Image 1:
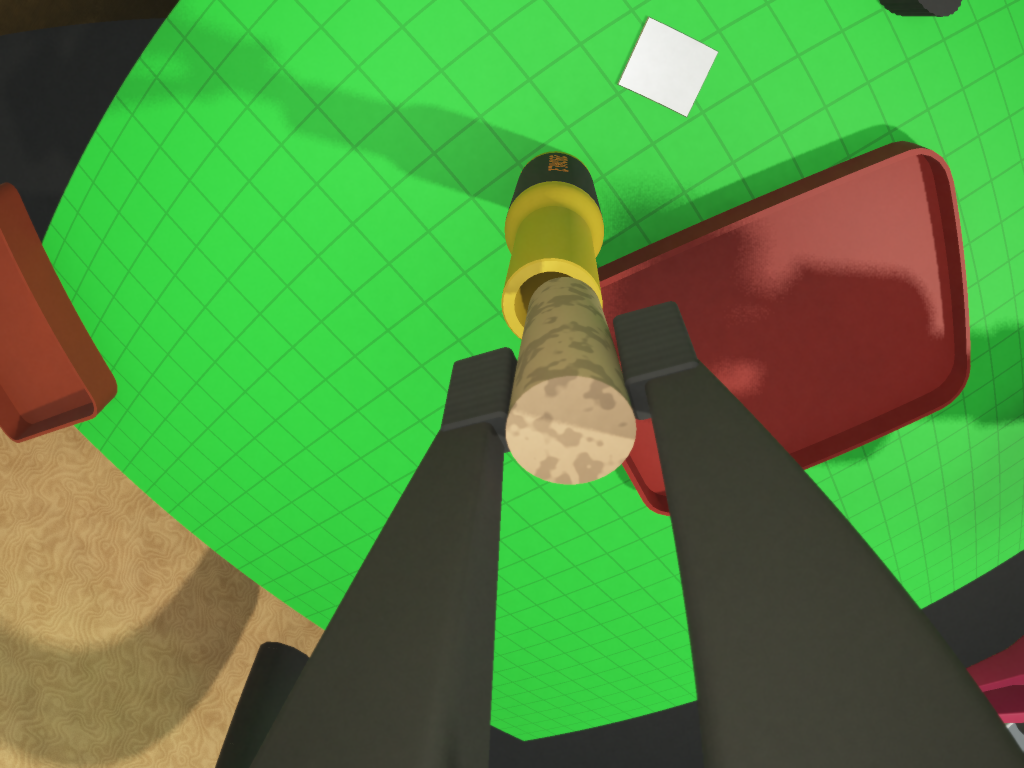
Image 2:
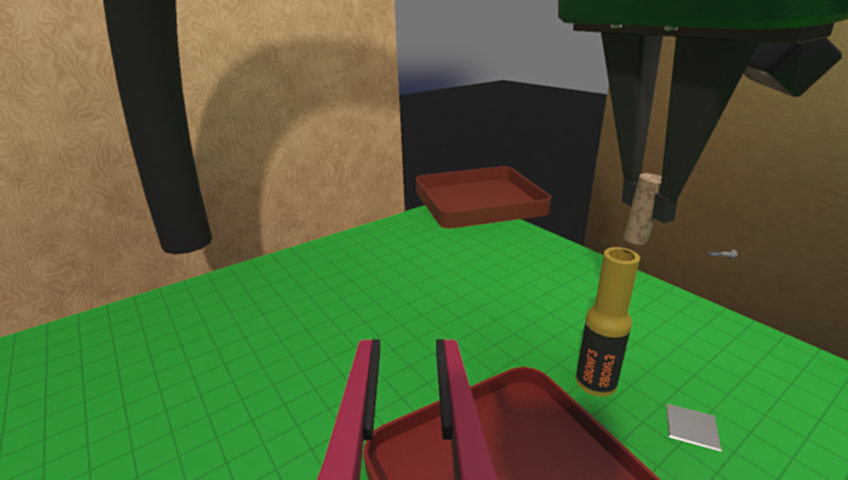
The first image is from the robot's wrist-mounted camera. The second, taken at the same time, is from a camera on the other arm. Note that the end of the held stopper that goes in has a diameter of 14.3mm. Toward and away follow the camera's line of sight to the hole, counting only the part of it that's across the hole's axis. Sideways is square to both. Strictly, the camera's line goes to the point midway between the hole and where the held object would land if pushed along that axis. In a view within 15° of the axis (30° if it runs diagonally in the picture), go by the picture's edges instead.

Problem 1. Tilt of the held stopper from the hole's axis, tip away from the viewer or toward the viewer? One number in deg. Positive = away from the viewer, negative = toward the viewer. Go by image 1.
5
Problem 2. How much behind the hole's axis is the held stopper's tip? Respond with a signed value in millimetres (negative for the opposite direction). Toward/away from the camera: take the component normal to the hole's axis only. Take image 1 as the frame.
-5
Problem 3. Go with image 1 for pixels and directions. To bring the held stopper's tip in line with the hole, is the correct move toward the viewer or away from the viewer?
Away
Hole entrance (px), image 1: [551, 306]
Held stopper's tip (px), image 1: [564, 311]
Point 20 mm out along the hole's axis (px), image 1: [549, 357]
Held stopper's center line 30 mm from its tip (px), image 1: [569, 397]
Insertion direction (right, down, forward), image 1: [0.09, -0.56, 0.82]
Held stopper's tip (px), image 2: [634, 239]
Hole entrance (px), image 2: [621, 254]
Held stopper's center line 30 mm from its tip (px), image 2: [649, 192]
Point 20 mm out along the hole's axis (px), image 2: [627, 225]
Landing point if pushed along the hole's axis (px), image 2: [631, 256]
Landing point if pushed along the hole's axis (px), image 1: [564, 285]
